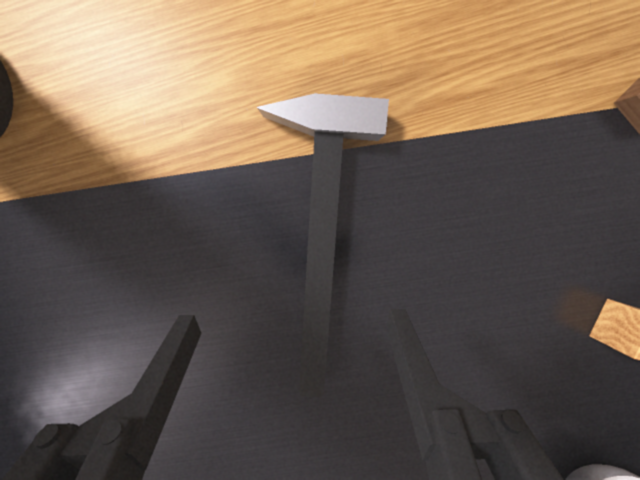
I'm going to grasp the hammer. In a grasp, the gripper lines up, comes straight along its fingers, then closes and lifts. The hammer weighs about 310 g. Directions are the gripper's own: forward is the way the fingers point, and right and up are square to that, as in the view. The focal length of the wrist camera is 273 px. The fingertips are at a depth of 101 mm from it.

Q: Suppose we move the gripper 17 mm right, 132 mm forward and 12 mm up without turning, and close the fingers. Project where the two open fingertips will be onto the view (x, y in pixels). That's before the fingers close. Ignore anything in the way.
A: (279, 169) and (373, 167)

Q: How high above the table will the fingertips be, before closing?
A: 7 mm

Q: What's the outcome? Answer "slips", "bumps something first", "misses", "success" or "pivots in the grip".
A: success

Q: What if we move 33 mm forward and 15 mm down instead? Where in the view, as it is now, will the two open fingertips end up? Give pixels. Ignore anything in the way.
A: (229, 290) and (369, 287)

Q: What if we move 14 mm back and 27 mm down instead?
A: (204, 399) and (387, 394)

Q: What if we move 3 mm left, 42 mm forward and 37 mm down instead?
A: (236, 306) and (358, 303)

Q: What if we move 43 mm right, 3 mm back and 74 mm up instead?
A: (305, 95) and (639, 87)

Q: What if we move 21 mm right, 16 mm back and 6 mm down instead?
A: (249, 375) and (459, 369)

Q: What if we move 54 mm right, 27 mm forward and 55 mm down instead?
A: (337, 347) and (461, 343)

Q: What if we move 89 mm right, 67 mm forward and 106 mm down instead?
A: (376, 340) and (464, 337)
